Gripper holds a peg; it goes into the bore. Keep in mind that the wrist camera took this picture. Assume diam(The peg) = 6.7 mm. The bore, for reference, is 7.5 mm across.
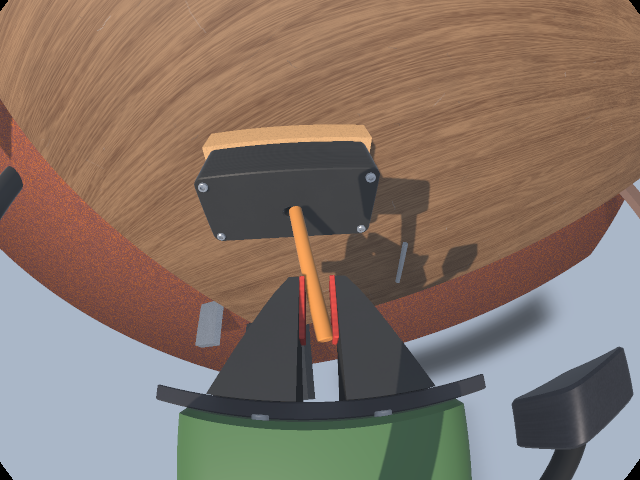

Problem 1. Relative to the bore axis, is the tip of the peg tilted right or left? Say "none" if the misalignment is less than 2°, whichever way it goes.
left
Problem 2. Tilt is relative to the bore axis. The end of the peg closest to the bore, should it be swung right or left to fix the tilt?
It should be swung right.
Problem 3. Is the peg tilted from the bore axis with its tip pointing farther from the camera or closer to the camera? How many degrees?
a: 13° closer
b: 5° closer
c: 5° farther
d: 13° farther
b
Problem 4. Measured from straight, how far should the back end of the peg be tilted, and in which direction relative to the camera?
5°, toward the camera
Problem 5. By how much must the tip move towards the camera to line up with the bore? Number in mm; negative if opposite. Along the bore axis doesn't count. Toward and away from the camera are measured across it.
-10.1
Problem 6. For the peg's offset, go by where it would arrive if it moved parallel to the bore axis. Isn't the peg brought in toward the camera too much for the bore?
Yes
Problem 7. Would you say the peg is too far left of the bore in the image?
No
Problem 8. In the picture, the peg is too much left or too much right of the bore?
Too much right
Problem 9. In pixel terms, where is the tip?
(295, 210)
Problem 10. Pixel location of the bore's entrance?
(290, 212)
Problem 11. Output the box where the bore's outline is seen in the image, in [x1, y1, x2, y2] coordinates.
[283, 207, 296, 217]
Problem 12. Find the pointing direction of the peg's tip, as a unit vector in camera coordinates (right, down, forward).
[-0.22, -0.79, 0.58]
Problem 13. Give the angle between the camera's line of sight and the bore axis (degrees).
42°
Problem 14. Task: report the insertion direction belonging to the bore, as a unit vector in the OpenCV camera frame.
[-0.09, -0.74, 0.67]
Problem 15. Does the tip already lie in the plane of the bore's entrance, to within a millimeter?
no
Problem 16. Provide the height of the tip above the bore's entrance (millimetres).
9.4 mm
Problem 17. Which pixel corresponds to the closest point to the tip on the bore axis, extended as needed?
(290, 224)
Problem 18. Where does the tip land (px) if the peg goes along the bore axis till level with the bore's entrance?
(294, 198)
